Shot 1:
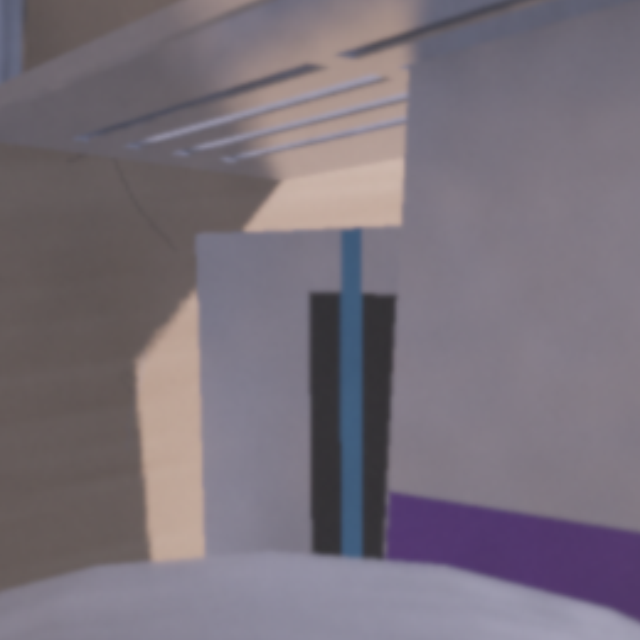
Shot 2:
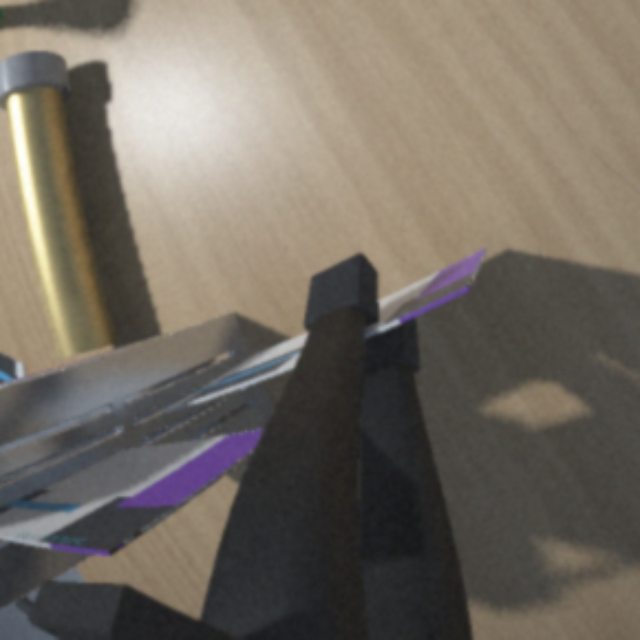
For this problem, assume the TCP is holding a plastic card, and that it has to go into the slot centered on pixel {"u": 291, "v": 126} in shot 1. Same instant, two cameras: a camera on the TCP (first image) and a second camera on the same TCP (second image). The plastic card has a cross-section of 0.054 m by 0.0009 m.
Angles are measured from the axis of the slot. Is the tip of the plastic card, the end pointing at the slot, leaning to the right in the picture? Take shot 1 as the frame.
No
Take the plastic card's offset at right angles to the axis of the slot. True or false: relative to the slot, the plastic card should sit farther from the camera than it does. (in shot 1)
False
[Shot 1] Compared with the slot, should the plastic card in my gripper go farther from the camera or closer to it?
It should go closer to the camera.
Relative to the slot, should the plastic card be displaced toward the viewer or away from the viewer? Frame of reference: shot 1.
Toward the viewer
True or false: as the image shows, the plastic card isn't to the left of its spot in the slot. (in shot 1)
True
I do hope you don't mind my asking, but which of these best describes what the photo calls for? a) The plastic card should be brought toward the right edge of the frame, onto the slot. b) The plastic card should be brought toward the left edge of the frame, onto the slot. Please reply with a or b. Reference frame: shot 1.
b
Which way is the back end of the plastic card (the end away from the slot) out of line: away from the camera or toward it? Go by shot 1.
Away from the camera
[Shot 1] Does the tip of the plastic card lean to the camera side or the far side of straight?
It leans to the camera side, by 5°.
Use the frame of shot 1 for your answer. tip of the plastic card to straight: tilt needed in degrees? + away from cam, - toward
+5°
